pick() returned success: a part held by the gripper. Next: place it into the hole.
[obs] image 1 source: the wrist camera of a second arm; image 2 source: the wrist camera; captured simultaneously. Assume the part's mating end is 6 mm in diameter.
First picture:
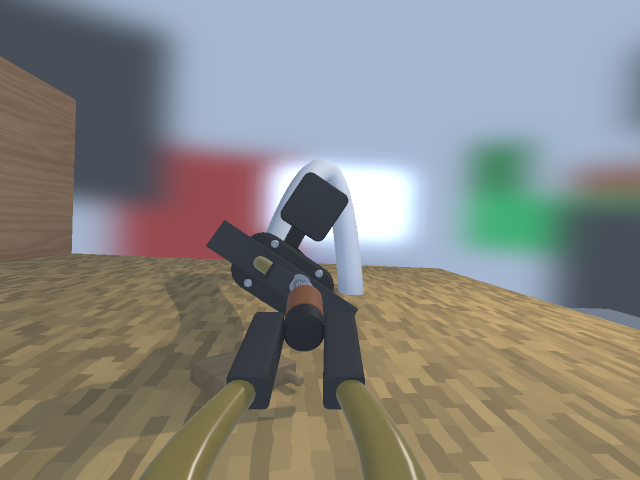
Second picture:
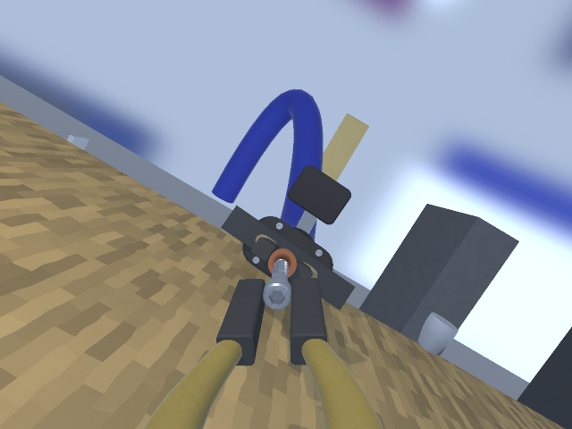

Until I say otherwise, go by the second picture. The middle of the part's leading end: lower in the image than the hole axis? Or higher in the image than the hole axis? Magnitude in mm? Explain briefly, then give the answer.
Leading end at (281, 266), hole at (282, 264)
Gap along the axis ≈ 10.8 mm
Pushed straight in, it lands at (281, 263)
Its miss has a component of 0.4 px up in the image
Scale that way ≈ 2.39 px/mm
Offset = 0.4 / 2.39 = 0.2 mm
Answer: higher, 0.2 mm
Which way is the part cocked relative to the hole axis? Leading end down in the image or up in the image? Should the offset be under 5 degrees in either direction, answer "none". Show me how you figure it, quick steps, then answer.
Leading end at (281, 266)
20 mm back along its center line: (278, 289)
If it were straight, that would be at (280, 271)
The difference has a component of 18.9 px down in the image
At about 3.06 px/mm, that's 18.9 / 3.06 = 6.2 mm
Its back end leans asin(6.2 / 20) = 18° that way, so its leading end points up in the image
Answer: up
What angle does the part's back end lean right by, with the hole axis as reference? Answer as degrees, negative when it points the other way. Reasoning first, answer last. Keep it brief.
Leading end at (281, 266)
20 mm back along its center line: (278, 289)
If it were straight, that would be at (280, 271)
The difference has a component of 2.5 px left
At about 3.03 px/mm, that's 2.5 / 3.03 = 0.8 mm
Its back end leans asin(0.8 / 20) = 2° that way, so its leading end points right
Answer: -2
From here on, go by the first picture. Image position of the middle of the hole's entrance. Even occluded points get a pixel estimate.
(304, 300)
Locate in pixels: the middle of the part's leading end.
(306, 289)
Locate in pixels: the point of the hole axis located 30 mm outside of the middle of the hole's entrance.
(305, 272)
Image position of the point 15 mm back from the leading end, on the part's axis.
(301, 286)
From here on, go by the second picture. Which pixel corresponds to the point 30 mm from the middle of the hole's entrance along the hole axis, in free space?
(281, 271)
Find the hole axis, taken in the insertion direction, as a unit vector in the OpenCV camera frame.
[-0.02, 0.07, 1.00]
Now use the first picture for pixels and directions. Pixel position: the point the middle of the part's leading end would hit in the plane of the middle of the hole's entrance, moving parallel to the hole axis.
(305, 300)
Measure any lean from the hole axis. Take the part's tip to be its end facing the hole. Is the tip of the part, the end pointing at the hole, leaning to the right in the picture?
Yes
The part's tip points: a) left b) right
b
